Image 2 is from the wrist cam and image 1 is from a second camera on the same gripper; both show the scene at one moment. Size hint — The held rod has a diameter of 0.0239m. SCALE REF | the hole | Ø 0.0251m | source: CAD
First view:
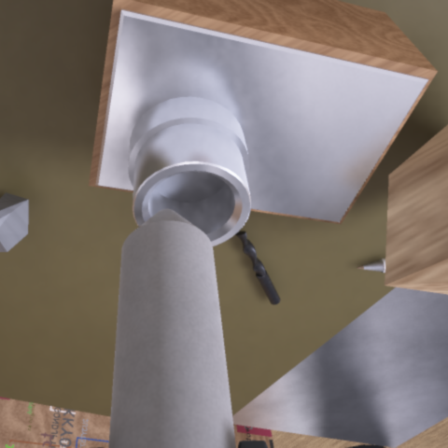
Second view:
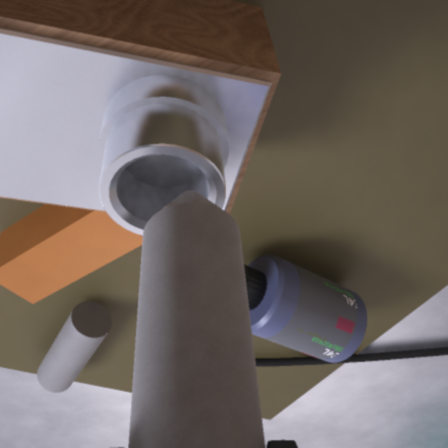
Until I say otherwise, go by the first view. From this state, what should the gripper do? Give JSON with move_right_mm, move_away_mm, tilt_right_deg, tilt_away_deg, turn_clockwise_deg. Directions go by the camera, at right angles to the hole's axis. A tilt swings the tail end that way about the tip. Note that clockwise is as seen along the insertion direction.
{"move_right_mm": 7.4, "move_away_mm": -0.1, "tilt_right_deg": 0, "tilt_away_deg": 0, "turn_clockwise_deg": 0}
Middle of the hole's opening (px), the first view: (192, 210)
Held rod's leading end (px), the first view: (166, 216)
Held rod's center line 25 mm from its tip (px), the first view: (168, 285)
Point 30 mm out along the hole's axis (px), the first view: (199, 294)
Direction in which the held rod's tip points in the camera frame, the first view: [-0.05, -0.69, 0.72]
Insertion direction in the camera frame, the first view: [-0.05, -0.69, 0.72]
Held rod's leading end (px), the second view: (190, 198)
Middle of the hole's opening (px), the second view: (163, 195)
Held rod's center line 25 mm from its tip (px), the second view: (192, 271)
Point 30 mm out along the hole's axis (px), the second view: (160, 285)
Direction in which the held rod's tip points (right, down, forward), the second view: [-0.05, -0.69, 0.72]
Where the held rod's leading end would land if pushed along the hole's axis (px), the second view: (190, 194)
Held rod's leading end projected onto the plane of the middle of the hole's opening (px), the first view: (166, 212)
